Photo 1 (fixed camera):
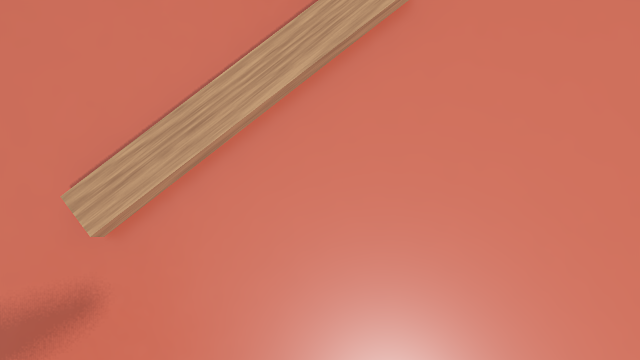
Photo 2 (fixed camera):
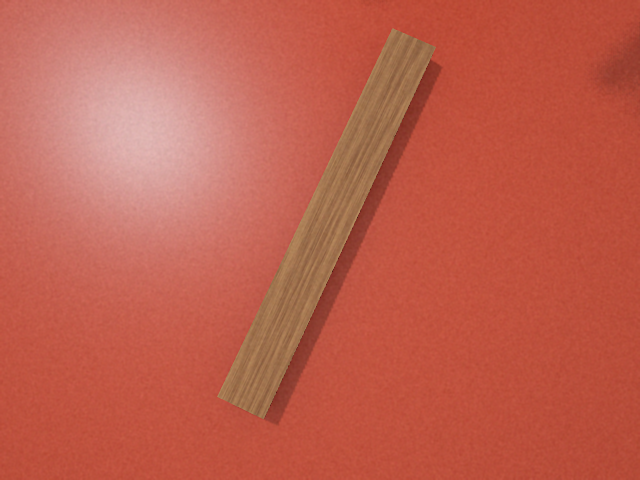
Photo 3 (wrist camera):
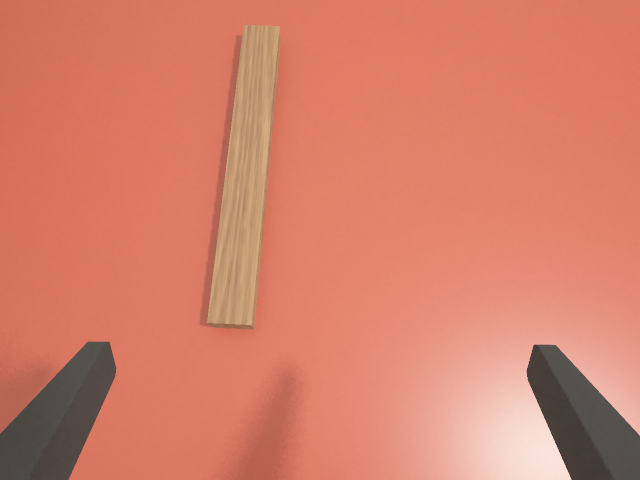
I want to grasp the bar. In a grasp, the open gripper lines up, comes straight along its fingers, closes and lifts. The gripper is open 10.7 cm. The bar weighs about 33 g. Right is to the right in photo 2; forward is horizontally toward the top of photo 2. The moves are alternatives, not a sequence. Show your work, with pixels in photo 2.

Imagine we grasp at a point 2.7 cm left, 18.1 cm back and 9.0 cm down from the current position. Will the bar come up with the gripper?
Open fingertips: (156, 268) and (417, 378)
Their height above the table: 5.0 cm
Way in: clear.
Between the pads: nothing. They close 4.3 cm to the side of it.
Answer: No

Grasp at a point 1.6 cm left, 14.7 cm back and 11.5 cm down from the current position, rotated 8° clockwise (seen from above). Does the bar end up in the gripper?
Open fingertips: (209, 181) and (423, 304)
Their height above the table: 2.5 cm
Way in: clear.
Between the pads: nothing. They close 1.0 cm to the side of it.
Answer: No

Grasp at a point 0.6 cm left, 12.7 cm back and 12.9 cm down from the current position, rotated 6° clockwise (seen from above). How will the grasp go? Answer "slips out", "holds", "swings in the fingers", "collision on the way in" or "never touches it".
Open fingertips: (236, 148) and (440, 255)
Their height above the table: 1.1 cm
Way in: clear.
The fingers overlap it by 1.0 cm from their tips.
Width at the pads: 2.2 cm
Once gripped, the pads press on it head-on.
Weight: about 33 g
Center of mass: (330, 217)
The pads can hold that.
Answer: holds
